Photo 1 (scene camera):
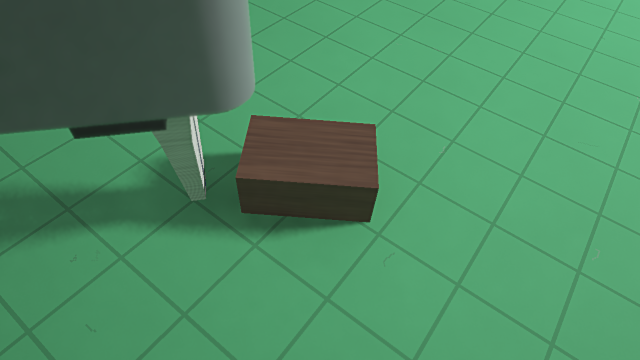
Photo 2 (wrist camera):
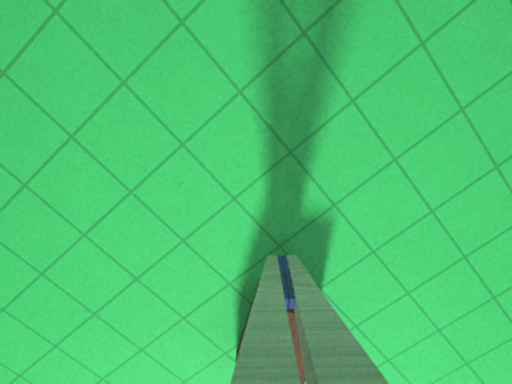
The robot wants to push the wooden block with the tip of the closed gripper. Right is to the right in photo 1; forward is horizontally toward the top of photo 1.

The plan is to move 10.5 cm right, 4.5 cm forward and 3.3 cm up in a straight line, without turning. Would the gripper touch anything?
Yes.
